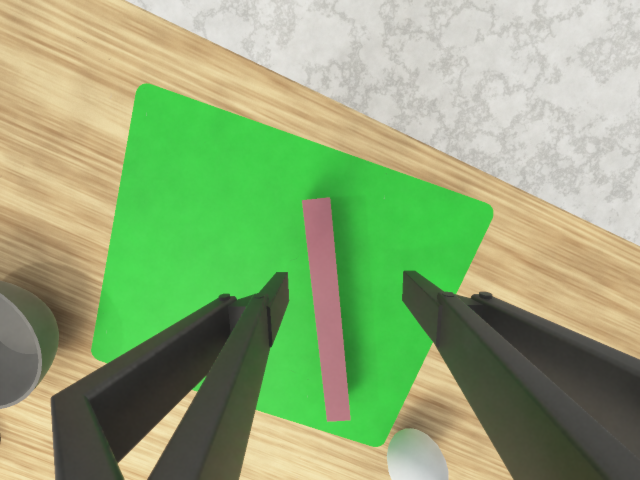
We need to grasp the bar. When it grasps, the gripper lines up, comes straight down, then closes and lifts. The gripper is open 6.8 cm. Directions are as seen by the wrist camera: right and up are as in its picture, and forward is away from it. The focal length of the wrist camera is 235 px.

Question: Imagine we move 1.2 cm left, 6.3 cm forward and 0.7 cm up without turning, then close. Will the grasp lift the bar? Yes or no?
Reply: Yes
